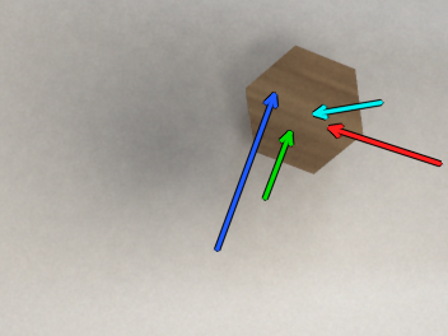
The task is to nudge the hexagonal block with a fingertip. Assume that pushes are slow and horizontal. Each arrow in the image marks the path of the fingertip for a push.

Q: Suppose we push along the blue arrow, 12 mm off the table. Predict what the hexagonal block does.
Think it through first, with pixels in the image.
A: The push goes from (217, 249) to (274, 95).
In the image, it goes mostly up.
The center of mass is at (299, 115).
The push's line passes left of the center of mass.
Pushing up, left of the center of mass, turns it clockwise.
Answer: It slides, and turns clockwise by about 40° (seen from above).
